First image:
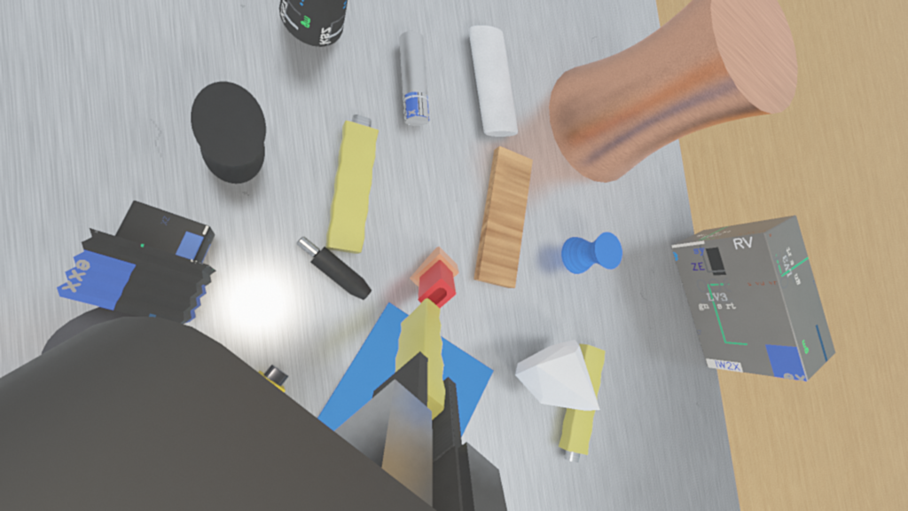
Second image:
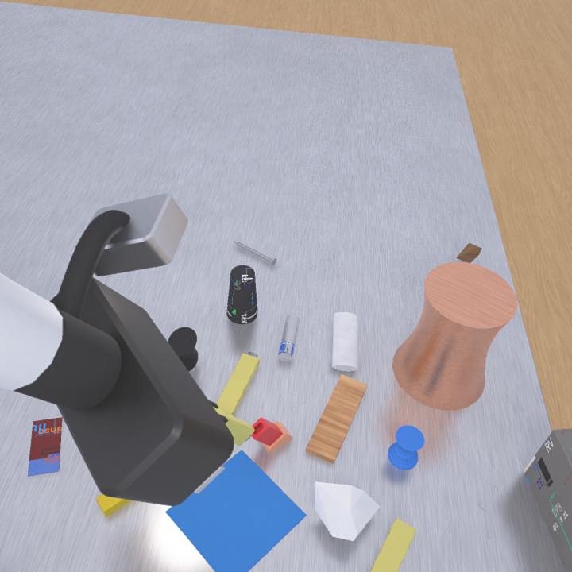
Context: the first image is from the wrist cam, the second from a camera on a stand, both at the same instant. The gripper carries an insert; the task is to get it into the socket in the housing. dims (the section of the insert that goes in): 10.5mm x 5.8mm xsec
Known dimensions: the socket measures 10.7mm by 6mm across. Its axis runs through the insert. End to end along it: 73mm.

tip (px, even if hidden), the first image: (421, 311)
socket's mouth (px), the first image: (437, 296)
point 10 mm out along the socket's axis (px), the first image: (437, 305)
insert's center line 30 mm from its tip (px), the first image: (419, 344)
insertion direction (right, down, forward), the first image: [-0.06, -0.29, 0.95]
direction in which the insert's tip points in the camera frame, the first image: [-0.06, -0.29, 0.95]
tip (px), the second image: (247, 435)
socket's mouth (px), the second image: (258, 428)
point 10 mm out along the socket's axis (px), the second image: (252, 425)
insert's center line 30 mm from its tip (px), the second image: (230, 428)
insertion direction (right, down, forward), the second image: [0.38, 0.39, 0.84]
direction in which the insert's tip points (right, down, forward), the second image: [0.38, 0.39, 0.84]
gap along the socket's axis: 2.6 mm
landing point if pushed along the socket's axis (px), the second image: (248, 436)
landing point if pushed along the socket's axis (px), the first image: (421, 309)

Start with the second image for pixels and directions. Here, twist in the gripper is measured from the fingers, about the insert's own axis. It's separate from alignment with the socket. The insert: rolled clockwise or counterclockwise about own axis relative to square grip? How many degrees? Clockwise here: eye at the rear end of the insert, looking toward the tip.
counterclockwise, 3.2°

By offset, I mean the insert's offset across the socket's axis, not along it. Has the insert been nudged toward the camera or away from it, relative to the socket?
Away from it

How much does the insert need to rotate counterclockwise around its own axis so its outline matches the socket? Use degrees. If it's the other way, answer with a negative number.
-3.2

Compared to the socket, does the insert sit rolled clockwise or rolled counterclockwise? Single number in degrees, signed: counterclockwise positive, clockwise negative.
3.2

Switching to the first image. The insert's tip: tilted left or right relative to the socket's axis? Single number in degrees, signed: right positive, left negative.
0.0

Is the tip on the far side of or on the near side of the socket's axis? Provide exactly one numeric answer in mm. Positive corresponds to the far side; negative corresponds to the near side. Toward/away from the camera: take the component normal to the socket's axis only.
6.7
